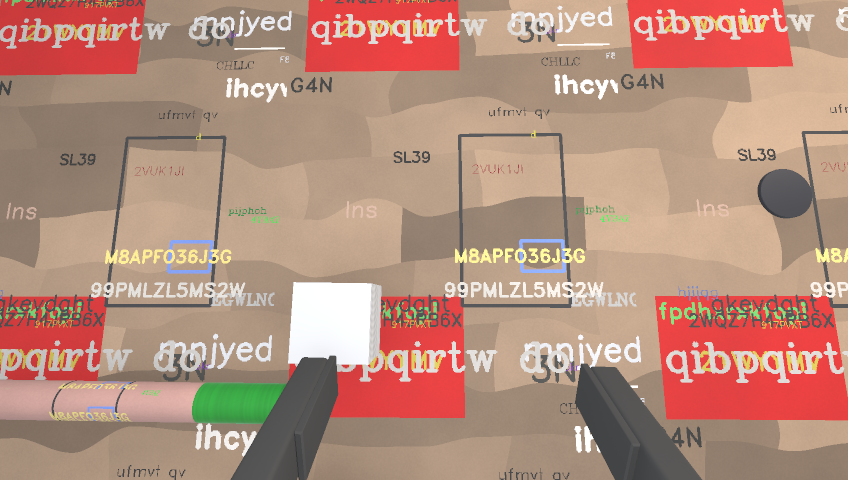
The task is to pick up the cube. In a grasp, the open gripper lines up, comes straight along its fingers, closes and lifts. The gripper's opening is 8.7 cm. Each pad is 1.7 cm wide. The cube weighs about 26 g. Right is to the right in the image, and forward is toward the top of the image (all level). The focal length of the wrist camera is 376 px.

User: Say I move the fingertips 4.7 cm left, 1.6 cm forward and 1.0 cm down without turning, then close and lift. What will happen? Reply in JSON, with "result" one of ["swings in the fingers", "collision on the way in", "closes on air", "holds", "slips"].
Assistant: {"result": "holds"}

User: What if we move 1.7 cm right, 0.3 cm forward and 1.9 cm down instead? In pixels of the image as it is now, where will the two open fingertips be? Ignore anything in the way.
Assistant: [390, 358] and [602, 364]
